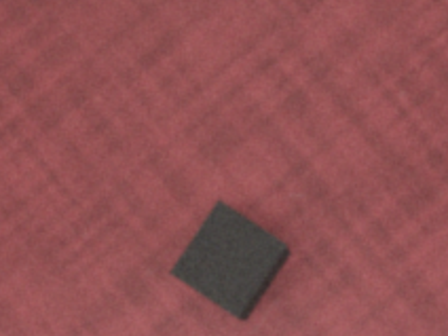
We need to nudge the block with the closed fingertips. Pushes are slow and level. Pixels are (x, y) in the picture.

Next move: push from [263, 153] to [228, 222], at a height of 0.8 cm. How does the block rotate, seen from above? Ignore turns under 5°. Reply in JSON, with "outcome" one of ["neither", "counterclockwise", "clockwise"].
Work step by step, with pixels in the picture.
In the picture, it goes mostly down.
The center of mass is at [232, 263].
The push's line passes left of the center of mass.
Pushing down, left of the center of mass, turns it counterclockwise.
Answer: {"outcome": "counterclockwise"}
